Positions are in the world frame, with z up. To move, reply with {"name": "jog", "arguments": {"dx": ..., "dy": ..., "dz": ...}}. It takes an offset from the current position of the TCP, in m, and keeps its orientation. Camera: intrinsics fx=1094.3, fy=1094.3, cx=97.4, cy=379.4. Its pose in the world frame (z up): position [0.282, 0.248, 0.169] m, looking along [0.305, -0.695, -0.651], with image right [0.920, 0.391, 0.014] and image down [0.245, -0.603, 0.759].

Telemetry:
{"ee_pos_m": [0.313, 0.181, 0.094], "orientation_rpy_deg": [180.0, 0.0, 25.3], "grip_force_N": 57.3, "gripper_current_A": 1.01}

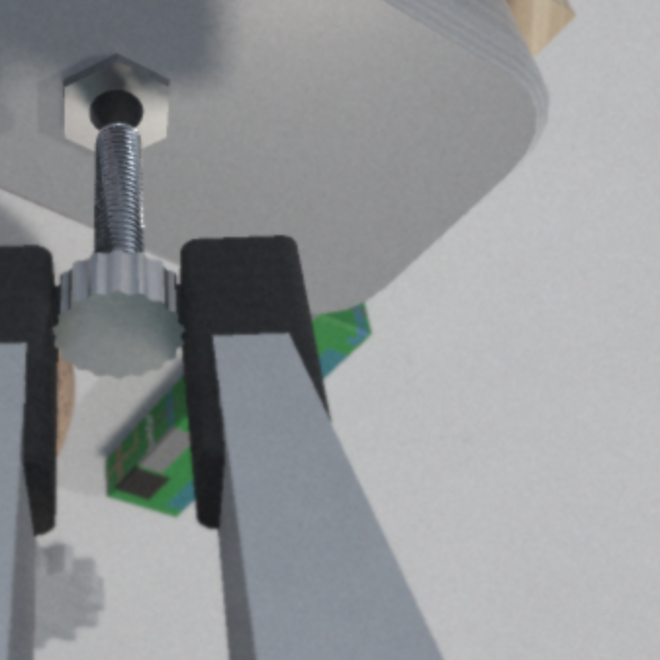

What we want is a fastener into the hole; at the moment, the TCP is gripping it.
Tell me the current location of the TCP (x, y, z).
[0.313, 0.181, 0.094]
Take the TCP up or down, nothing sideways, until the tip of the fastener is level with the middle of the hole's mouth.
{"name": "jog", "arguments": {"dx": 0.000, "dy": 0.000, "dz": -0.005}}
